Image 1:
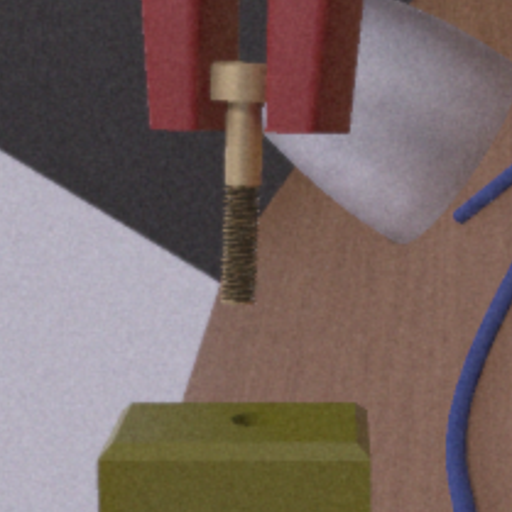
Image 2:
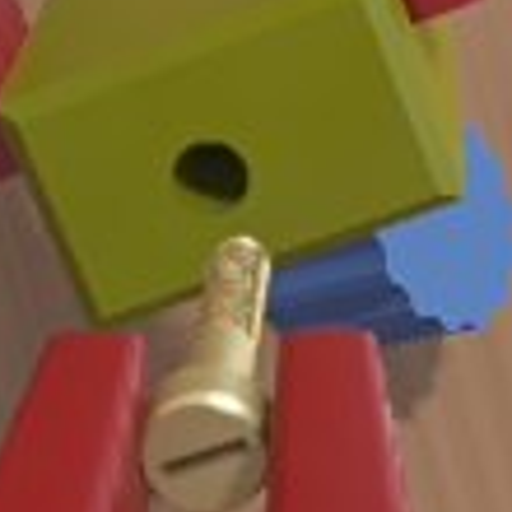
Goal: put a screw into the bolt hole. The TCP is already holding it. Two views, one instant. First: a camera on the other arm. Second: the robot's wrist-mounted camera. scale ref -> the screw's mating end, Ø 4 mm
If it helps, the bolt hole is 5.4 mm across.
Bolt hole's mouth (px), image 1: (255, 419)
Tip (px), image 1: (238, 302)
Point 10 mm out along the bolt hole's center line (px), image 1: (254, 330)
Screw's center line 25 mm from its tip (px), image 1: (247, 70)
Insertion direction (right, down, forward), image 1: [0.00, 0.98, 0.21]
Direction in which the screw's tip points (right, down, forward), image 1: [-0.05, 0.99, 0.15]
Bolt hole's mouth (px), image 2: (210, 178)
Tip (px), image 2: (239, 265)
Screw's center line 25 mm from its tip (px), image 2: (205, 452)
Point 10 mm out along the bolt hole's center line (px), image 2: (200, 227)
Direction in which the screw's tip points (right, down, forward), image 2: [0.03, -0.30, 0.95]
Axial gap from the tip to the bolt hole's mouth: 13 mm
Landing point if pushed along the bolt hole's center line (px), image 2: (249, 201)
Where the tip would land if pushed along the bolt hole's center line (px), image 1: (240, 412)

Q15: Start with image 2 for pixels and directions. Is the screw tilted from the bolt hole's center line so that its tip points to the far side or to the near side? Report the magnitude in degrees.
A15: Near side, 4.2°

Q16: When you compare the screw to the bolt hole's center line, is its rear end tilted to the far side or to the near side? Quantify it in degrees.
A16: Far side, 4.2°

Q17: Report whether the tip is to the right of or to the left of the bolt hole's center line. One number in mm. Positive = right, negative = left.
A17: +3

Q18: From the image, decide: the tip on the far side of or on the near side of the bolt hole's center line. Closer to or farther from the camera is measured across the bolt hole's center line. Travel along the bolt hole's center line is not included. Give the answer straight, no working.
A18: Far side

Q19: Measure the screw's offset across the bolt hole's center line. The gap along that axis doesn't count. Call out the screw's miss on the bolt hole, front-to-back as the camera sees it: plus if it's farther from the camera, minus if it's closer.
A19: +1 mm

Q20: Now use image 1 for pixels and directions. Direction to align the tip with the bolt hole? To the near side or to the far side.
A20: Near side

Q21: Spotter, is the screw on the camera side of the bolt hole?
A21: No

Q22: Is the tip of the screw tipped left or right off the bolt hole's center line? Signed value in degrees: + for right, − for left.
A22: -2.9

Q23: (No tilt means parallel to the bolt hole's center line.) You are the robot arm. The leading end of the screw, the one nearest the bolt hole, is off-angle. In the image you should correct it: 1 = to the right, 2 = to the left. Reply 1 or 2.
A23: 1

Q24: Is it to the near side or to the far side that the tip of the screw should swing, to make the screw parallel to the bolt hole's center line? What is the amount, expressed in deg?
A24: Far side, 3.1°

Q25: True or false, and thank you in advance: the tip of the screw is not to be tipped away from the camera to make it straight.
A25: False
